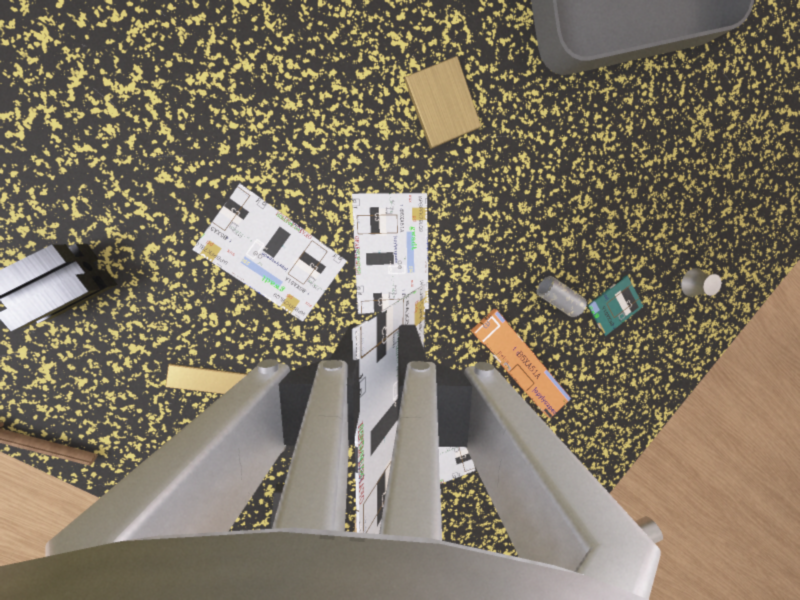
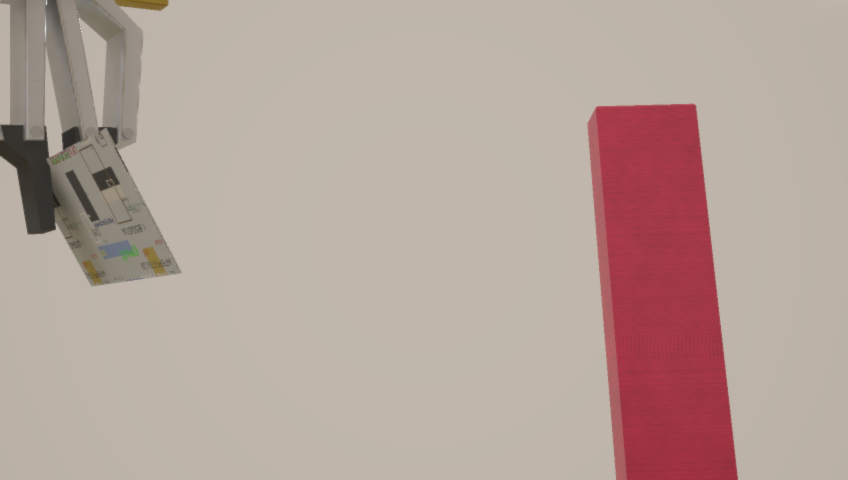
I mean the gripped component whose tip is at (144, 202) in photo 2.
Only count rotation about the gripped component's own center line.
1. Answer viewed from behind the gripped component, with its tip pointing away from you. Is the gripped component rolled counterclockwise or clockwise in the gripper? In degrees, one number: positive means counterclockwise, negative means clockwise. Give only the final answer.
-24

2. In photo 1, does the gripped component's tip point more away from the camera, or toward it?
Away
